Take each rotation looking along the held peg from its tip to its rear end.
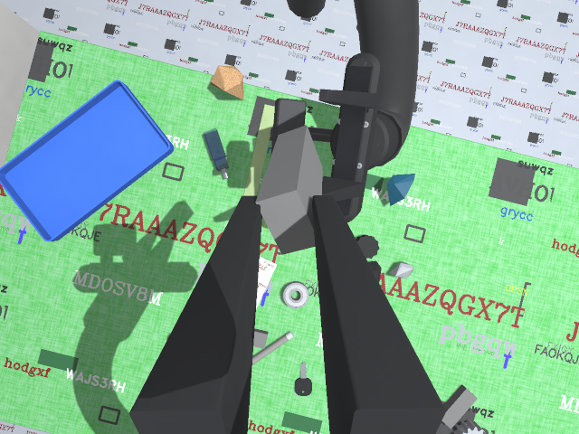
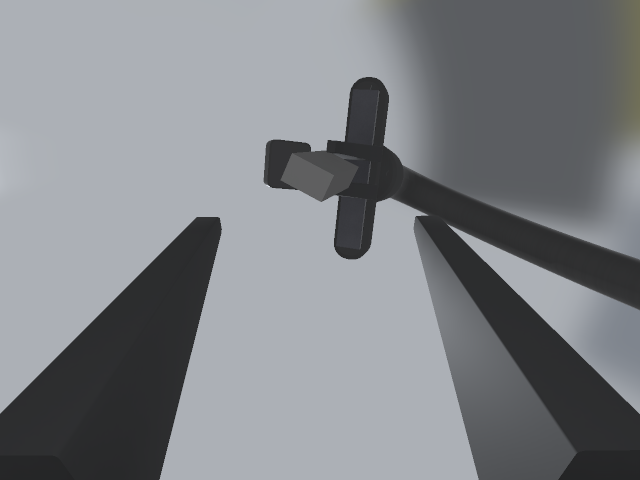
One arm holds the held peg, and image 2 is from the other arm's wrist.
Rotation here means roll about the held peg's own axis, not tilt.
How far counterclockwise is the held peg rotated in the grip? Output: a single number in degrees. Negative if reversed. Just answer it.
-21
